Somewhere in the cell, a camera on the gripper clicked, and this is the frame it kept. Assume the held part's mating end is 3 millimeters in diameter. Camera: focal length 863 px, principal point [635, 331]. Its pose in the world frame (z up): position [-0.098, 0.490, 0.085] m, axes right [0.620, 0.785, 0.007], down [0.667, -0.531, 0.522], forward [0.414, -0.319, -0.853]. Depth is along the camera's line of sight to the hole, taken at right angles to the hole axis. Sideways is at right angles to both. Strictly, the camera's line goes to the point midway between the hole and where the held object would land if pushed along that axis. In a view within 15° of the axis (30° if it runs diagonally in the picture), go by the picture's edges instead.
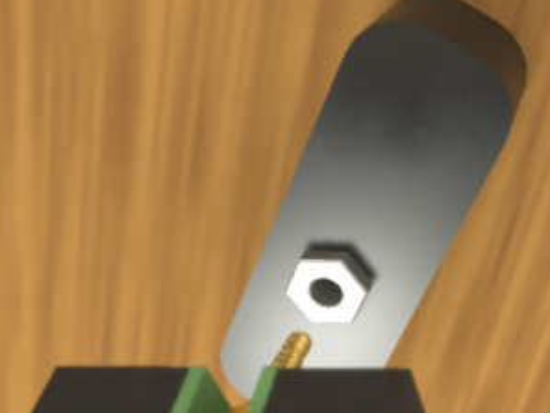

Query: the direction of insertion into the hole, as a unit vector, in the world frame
[0.00, 0.00, -1.00]
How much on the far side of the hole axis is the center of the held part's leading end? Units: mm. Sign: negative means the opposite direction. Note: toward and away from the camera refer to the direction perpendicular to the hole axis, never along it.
-6
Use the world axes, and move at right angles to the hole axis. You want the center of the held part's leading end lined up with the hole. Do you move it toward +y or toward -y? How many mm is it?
-y, 6 mm
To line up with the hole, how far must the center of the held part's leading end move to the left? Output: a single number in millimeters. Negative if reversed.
0
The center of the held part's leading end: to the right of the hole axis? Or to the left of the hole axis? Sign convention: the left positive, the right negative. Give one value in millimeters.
0
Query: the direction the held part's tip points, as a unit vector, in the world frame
[-0.02, -0.01, -1.00]
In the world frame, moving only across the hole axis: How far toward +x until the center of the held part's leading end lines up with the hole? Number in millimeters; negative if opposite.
1
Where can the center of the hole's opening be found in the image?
[325, 293]
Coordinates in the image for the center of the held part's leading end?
[300, 340]
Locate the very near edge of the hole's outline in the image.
[332, 281]
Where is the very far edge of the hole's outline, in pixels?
[318, 304]
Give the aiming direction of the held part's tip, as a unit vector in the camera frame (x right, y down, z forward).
[-0.03, -0.53, 0.85]
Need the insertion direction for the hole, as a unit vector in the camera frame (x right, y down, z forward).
[-0.01, -0.52, 0.85]
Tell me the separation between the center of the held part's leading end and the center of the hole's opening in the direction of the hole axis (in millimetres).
21 mm
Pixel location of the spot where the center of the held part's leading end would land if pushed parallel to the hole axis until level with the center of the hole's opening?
[348, 261]
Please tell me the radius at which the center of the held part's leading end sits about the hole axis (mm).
6 mm
